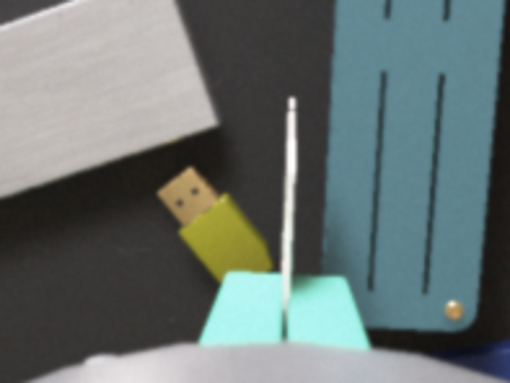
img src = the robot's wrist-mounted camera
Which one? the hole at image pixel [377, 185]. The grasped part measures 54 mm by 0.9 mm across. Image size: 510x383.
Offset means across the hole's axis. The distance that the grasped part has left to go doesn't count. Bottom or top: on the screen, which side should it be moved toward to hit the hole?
top
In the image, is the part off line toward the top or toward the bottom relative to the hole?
Toward the bottom
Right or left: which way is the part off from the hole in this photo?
It's off to the left.
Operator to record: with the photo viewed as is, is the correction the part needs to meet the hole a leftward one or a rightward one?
Rightward
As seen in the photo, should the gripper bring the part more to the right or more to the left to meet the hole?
It should bring it more to the right.
